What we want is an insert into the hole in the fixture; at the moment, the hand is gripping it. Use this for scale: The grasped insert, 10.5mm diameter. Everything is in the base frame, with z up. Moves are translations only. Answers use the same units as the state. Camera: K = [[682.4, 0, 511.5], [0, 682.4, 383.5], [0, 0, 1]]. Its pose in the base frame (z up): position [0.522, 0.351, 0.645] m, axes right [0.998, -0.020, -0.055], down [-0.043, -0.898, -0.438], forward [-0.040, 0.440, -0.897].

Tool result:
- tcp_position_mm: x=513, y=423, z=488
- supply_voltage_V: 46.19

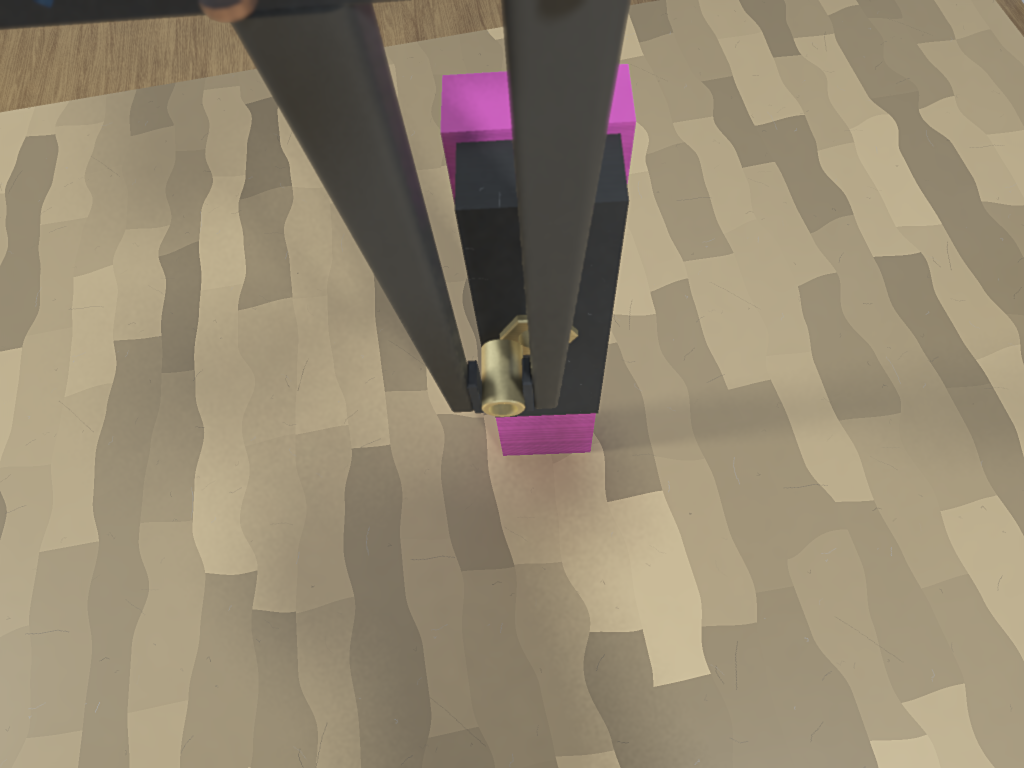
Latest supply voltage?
46.19 V

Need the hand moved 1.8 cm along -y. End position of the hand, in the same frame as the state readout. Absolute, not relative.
x=513, y=405, z=488

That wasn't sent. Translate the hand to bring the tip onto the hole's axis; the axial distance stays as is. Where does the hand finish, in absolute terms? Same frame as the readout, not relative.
x=522, y=423, z=488
